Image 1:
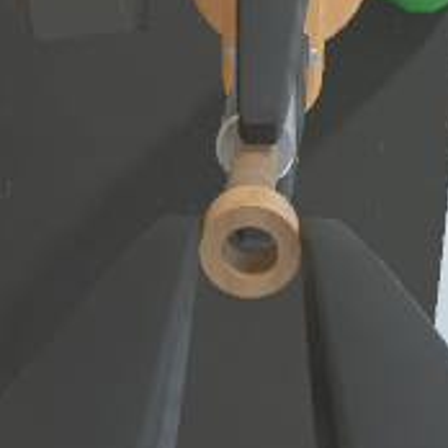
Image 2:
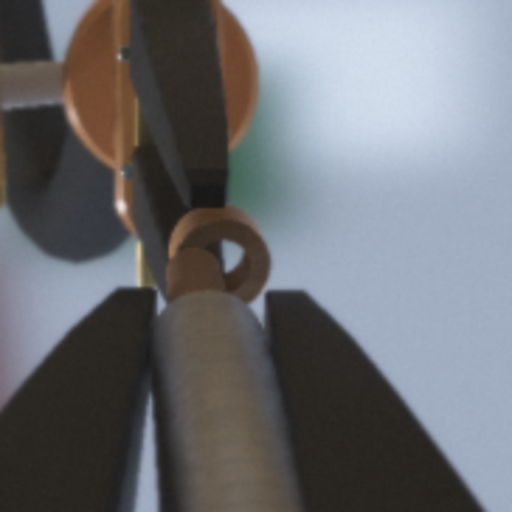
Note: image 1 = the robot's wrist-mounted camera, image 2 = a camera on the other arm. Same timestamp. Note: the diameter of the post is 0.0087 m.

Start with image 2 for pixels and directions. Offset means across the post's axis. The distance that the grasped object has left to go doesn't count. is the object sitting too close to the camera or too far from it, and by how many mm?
too far from the camera, 1.4 mm

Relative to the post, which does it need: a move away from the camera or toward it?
toward

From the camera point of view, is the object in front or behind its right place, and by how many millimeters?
Behind, 1.4 mm

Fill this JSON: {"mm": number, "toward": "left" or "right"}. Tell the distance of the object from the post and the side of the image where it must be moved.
{"mm": 4.7, "toward": "left"}

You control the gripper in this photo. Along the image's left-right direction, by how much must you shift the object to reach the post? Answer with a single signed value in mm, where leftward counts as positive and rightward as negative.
+4.7 mm
